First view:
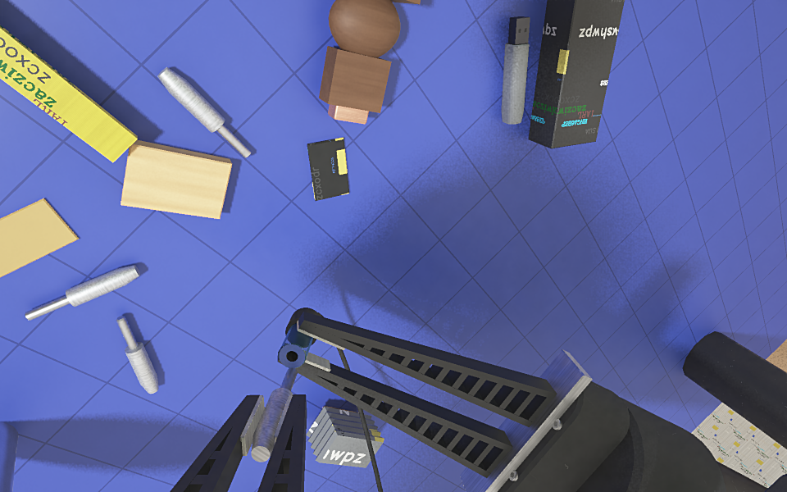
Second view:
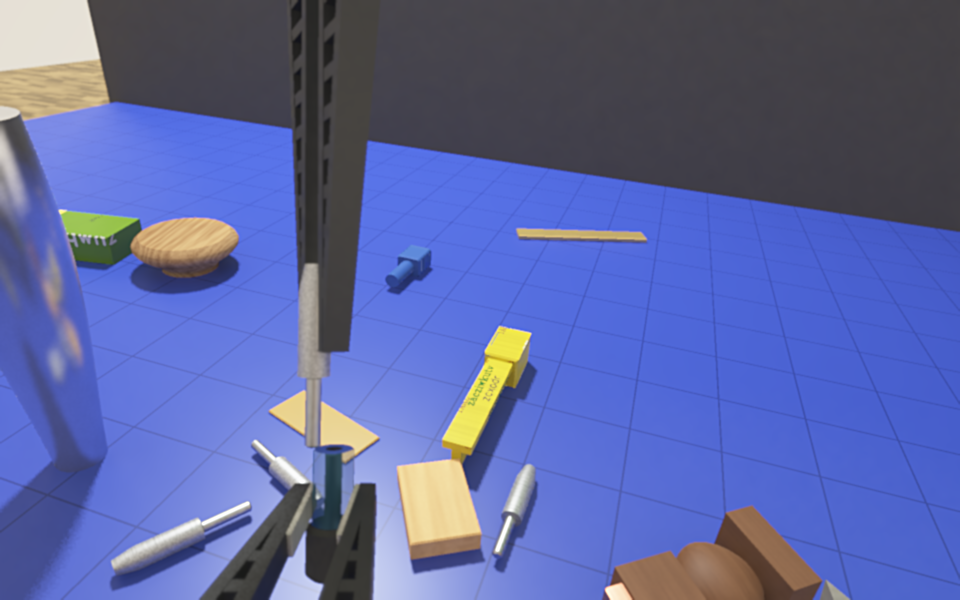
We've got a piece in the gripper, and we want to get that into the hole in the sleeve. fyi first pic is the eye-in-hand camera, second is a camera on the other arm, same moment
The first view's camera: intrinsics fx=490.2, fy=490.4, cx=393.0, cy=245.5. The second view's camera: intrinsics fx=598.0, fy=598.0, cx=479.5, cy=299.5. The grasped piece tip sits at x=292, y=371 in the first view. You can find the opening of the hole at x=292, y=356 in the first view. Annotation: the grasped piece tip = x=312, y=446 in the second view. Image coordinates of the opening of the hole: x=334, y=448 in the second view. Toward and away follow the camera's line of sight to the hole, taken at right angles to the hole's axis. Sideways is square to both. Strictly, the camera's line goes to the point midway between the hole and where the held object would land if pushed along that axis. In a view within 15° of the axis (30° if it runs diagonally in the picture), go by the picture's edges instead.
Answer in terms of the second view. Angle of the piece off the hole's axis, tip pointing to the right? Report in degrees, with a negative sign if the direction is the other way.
0
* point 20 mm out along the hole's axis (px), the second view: x=335, y=371
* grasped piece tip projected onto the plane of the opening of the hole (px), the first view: x=293, y=369
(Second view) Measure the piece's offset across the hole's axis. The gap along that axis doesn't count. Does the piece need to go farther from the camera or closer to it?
Farther from the camera, by 1.8 mm.
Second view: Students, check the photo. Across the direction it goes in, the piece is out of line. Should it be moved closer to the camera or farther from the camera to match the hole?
Farther
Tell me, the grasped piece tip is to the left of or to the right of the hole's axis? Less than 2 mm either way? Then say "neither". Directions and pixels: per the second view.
left
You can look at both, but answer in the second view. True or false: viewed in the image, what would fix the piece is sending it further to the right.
True
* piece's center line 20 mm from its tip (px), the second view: x=314, y=368
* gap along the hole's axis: 1.2 mm
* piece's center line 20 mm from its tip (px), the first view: x=280, y=401
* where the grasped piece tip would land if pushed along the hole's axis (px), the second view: x=312, y=451
